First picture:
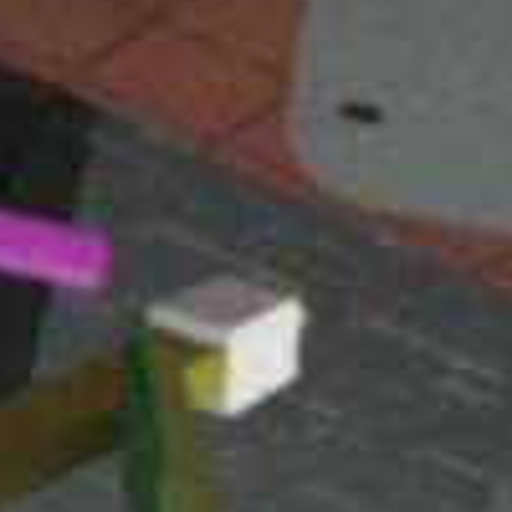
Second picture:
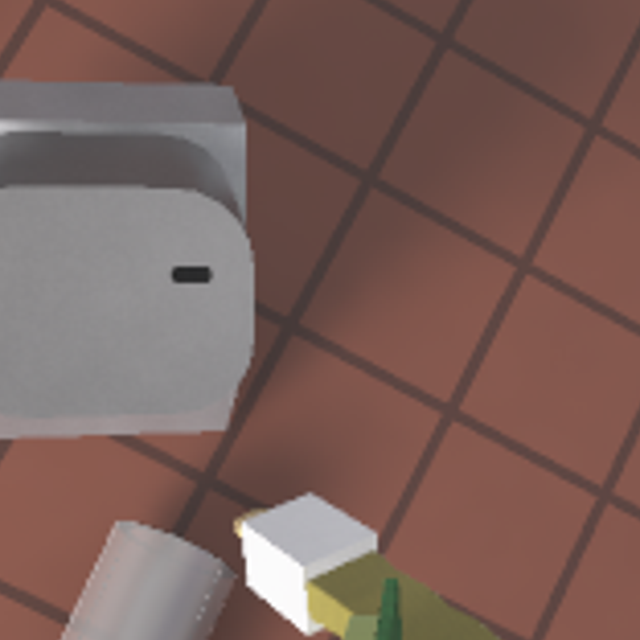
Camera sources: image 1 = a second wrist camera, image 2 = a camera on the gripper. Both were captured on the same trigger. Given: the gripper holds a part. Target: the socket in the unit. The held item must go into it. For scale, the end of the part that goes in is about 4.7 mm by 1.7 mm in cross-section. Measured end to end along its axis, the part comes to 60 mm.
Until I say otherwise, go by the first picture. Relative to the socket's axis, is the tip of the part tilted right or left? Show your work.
Tip at x=290, y=309
30 mm back along its center line: x=83, y=412
If it were straight, that would be at x=243, y=460
The difference has a component of 169.6 px left
At about 12.4 px/mm, that's 169.6 / 12.4 = 13.7 mm
Its back end leans asin(13.7 / 30) = 27° that way, so its tip points right
So: right
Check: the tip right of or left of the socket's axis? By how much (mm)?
0.7 mm left
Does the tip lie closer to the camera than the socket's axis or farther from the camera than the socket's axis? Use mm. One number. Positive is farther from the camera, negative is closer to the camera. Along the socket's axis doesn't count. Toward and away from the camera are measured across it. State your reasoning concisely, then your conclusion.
The first picture: tip at x=290, y=309, socket at x=357, y=112
The second picture: tip at x=249, y=517, socket at x=192, y=274
Let g be the gap along the axis, d the offset away from the first picture's camera, and s the offset to the right in the first picture
s ≈ -0.7 mm
In the first picture it looks 19.1 mm out along the axis: 0.34 g + 0.94 d = 19.1
In the second picture it looks 24.3 mm out along the axis: 0.38 g - 0.88 d - 0.29 s = 24.3
Solving: g = 60.1 mm, d = -1.4 mm
So: -1.4
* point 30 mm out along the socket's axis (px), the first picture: x=329, y=206
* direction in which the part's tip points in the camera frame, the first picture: [0.68, -0.19, 0.71]
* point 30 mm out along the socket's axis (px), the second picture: x=215, y=376
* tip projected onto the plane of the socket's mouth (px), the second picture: x=196, y=285
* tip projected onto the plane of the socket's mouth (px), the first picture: x=354, y=100
